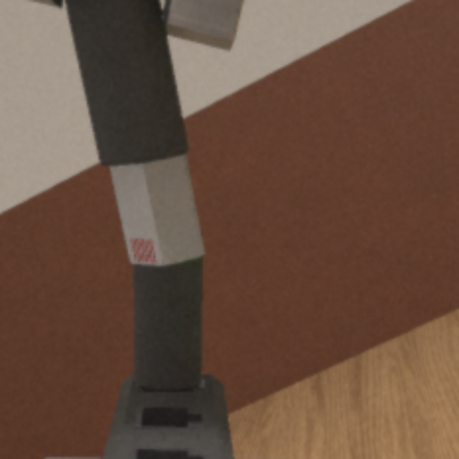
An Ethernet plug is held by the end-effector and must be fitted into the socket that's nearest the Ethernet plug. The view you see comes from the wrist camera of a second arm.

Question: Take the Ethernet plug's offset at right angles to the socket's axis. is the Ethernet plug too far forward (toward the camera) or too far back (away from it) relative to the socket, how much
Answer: too far forward, 2.0 mm
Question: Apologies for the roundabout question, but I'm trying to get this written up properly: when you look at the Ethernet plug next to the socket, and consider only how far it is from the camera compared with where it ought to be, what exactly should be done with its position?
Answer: Move it farther from the camera
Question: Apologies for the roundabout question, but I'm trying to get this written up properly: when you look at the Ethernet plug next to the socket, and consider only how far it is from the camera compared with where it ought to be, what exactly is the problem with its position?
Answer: It's too close to the camera
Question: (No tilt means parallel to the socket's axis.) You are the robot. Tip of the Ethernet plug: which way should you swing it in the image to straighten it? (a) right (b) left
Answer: b
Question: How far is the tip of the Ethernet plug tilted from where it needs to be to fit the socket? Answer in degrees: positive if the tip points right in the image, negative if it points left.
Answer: +12°
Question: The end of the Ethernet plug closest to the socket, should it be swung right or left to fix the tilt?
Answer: It should be swung left.
